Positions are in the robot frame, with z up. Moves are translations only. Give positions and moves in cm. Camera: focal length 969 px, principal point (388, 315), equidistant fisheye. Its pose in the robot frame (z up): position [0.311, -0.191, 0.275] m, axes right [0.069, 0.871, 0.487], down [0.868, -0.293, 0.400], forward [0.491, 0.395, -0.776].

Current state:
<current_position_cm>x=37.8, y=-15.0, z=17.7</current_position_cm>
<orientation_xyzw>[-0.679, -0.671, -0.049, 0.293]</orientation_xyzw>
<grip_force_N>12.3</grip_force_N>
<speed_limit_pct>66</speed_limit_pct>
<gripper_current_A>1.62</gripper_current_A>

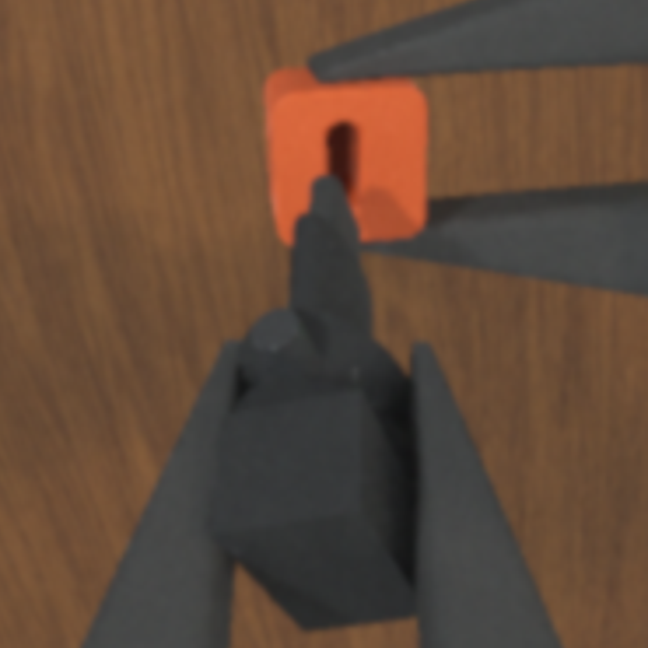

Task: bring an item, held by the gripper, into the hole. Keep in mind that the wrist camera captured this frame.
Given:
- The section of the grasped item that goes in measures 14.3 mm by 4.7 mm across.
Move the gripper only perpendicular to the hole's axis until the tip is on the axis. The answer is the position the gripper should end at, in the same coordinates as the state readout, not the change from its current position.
x=37.5, y=-14.7, z=17.8
